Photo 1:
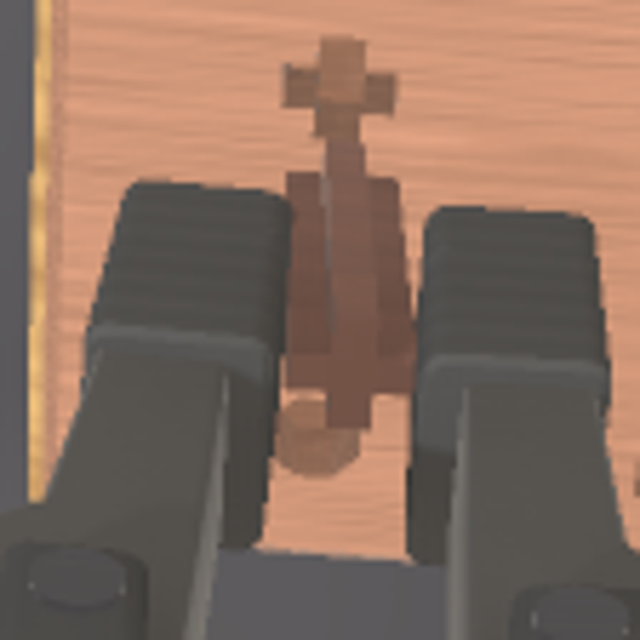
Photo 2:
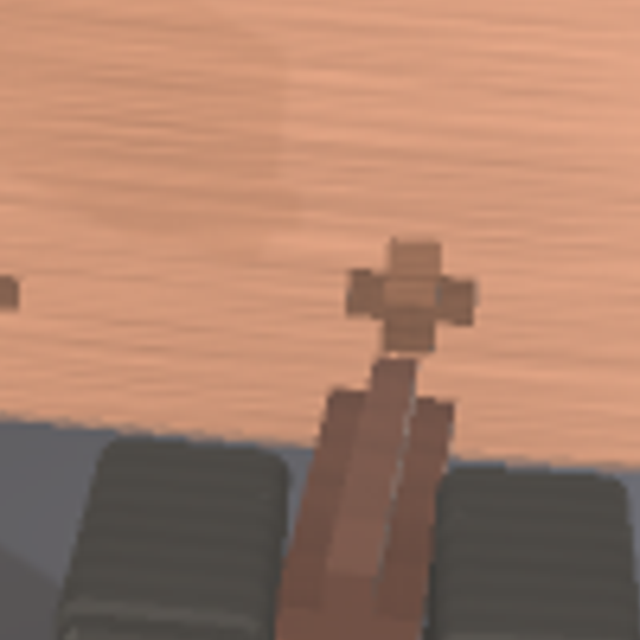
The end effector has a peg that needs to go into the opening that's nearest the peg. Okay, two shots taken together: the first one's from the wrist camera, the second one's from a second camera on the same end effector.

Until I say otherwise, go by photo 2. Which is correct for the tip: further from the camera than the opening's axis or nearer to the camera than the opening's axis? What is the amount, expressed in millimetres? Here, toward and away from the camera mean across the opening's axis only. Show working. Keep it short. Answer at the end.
Photo 2: tip at (392, 412), opening at (411, 297)
Photo 1: tip at (340, 191), opening at (339, 90)
Let g be the gap along the axis, d the offset away from photo 2's camera, and s the offset to the right in photo 2
s ≈ -0.8 mm
In photo 2 it looks 7.4 mm out along the axis: 0.44 g + 0.9 d = 7.4
In photo 1 it looks 7.2 mm out along the axis: 0.4 g - 0.92 d + 0.05 s = 7.2
Solving: g = 17.4 mm, d = -0.3 mm
Answer: 0.3 mm nearer
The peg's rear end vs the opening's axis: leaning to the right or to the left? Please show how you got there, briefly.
Tip at (392, 412)
20 mm back along its center line: (357, 578)
If it were straight, that would be at (381, 581)
The difference has a component of 24.4 px to the left
At about 17.75 px/mm, that's 24.4 / 17.75 = 1.4 mm
Its rear end leans asin(1.4 / 20) = 4° that way, so its tip points to the right
Answer: Left
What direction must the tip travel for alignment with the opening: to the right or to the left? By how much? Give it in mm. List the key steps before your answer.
Tip at (392, 412), opening at (411, 297)
Gap along the axis ≈ 17.4 mm
Pushed straight in, it lands at (399, 292)
Its miss has a component of 12.2 px to the left
Scale that way ≈ 14.47 px/mm
Offset = 12.2 / 14.47 = 0.8 mm
Answer: 0.8 mm right
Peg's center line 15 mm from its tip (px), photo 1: (347, 291)
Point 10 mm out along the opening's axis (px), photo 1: (333, 143)
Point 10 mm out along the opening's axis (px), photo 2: (407, 364)
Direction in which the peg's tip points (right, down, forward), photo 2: [0.08, -0.26, 0.96]
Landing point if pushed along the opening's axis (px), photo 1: (350, 95)
